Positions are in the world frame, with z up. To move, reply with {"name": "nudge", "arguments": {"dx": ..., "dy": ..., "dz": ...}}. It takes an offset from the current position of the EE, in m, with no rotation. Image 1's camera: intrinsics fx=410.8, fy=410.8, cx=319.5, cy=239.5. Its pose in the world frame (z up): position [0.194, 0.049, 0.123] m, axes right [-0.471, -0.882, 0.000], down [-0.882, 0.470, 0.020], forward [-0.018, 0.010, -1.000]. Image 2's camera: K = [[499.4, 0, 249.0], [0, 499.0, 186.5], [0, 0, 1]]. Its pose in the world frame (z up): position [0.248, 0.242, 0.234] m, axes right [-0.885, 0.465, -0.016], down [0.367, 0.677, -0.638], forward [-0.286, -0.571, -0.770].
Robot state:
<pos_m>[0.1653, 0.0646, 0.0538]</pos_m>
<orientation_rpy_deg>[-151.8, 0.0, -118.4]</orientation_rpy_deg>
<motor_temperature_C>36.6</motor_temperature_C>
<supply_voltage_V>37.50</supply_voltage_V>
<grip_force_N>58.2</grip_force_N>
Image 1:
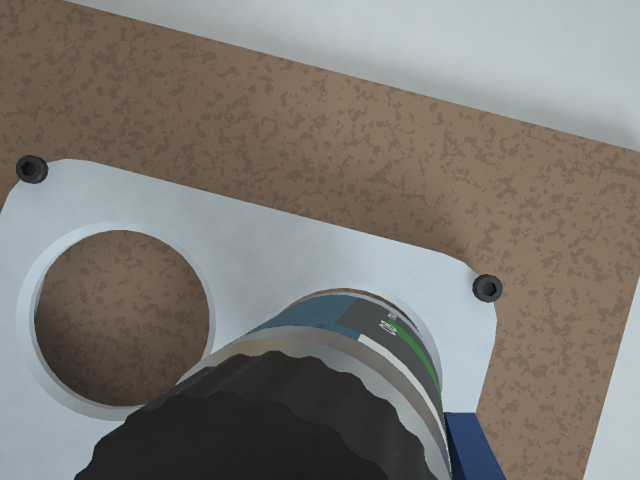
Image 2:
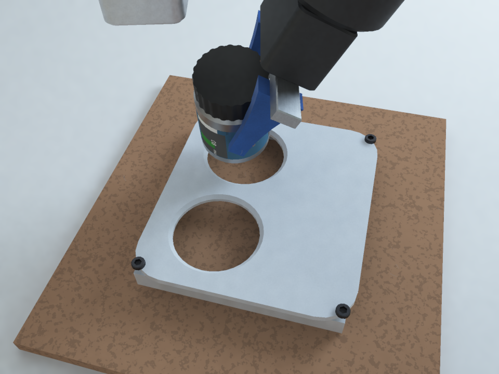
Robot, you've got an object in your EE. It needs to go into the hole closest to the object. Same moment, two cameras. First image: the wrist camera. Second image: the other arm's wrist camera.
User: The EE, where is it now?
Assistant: [0.1653, 0.0646, 0.0538]
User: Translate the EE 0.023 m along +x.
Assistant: {"name": "nudge", "arguments": {"dx": 0.0230, "dy": 0.0000, "dz": 0.0000}}
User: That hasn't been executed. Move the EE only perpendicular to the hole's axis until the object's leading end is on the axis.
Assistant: {"name": "nudge", "arguments": {"dx": -0.0047, "dy": 0.0022, "dz": 0.0000}}
